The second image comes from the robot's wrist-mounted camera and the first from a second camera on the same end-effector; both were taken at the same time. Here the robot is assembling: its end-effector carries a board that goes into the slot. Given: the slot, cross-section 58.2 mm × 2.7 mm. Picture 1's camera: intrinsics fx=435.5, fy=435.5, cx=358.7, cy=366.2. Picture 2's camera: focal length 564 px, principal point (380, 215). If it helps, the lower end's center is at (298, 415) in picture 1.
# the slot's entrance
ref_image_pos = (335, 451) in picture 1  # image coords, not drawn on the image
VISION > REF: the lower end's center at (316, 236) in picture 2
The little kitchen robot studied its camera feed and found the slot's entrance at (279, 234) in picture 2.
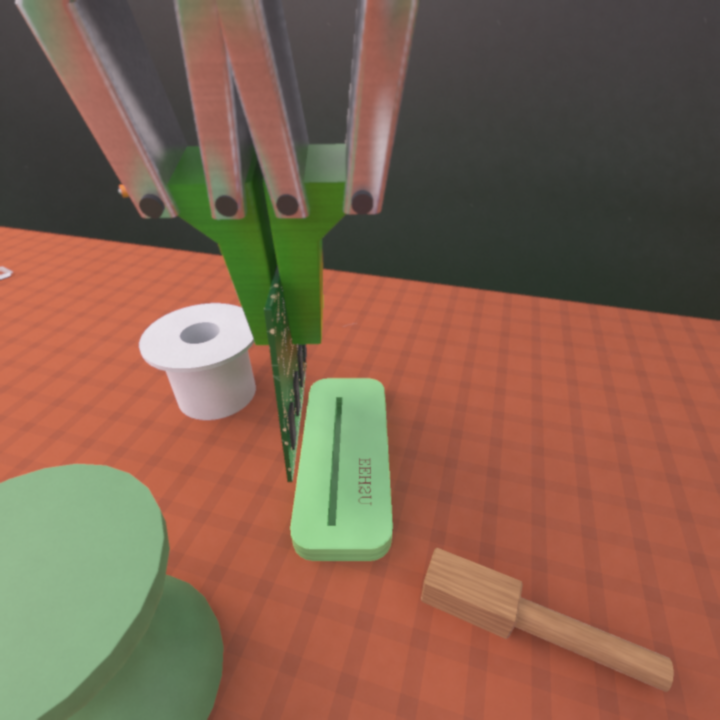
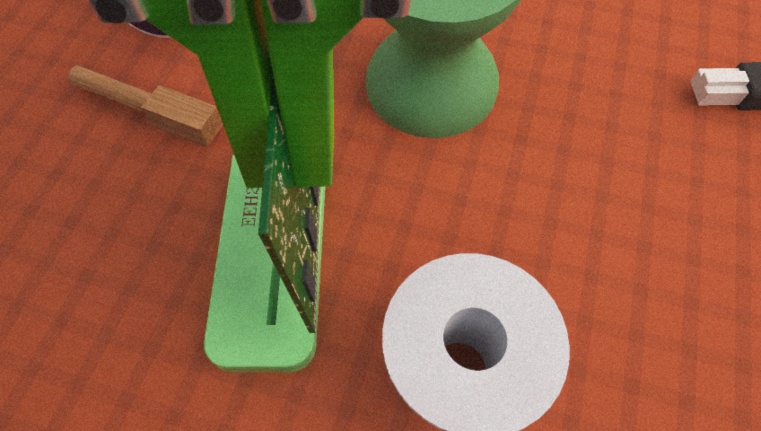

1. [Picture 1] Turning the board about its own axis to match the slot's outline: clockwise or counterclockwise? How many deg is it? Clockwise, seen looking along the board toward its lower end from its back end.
1° clockwise
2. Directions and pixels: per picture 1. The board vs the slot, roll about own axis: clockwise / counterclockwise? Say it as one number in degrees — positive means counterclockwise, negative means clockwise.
1
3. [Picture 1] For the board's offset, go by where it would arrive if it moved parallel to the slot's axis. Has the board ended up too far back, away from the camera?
Yes
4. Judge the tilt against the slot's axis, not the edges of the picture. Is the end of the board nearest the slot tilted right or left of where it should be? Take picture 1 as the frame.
left
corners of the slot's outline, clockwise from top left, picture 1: (336, 396), (342, 396), (335, 525), (326, 525)
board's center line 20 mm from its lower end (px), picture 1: (294, 371)
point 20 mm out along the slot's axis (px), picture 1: (333, 412)
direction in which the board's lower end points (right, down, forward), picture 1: [-0.02, 0.78, 0.62]
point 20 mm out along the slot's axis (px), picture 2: (268, 203)
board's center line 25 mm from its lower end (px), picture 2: (302, 193)
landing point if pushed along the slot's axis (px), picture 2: (320, 253)
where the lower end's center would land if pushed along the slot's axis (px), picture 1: (301, 438)
